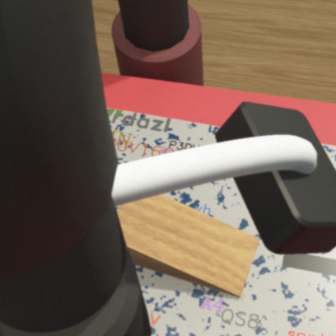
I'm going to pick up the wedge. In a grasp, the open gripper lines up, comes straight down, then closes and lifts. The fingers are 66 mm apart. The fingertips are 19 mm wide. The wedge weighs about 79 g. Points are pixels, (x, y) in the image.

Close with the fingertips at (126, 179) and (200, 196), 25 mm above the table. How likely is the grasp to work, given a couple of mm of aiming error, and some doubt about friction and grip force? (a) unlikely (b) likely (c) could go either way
a
